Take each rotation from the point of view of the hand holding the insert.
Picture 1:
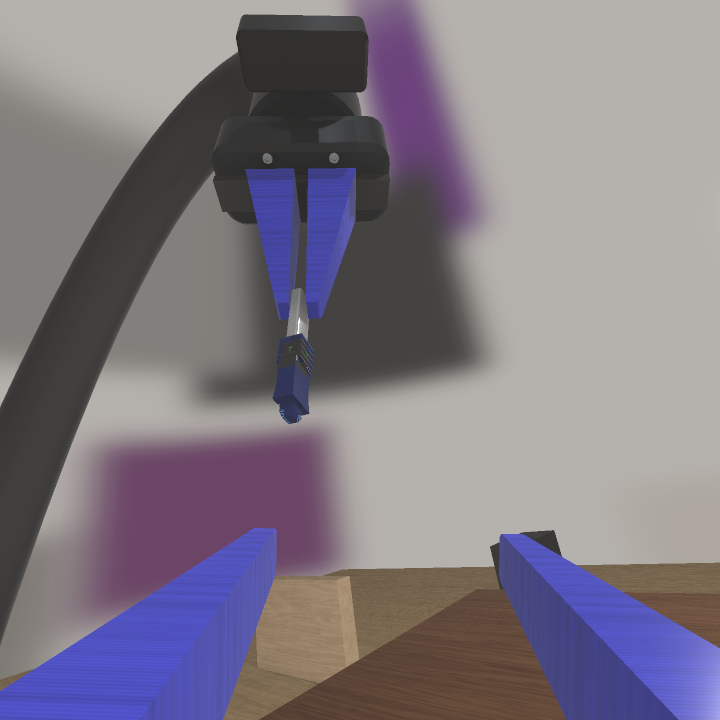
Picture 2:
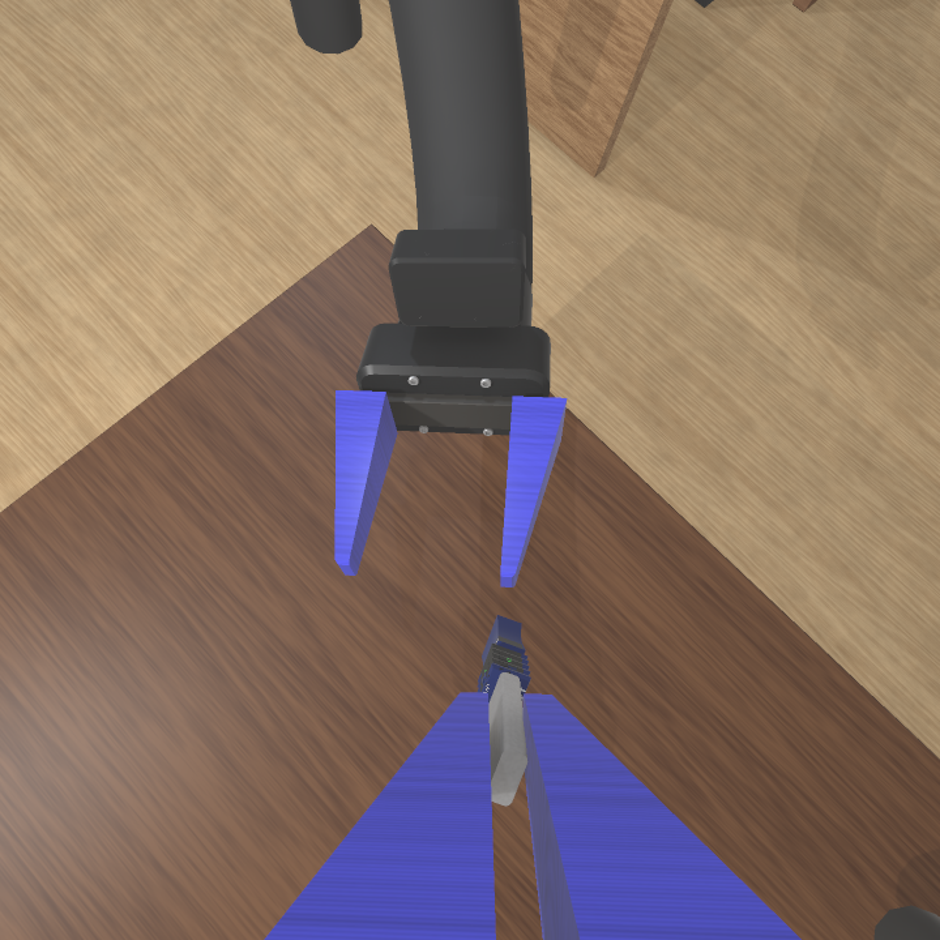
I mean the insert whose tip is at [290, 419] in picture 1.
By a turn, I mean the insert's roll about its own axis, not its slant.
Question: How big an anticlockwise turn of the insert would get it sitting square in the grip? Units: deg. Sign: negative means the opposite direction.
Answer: 19
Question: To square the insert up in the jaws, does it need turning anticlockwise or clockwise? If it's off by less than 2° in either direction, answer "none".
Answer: Anticlockwise
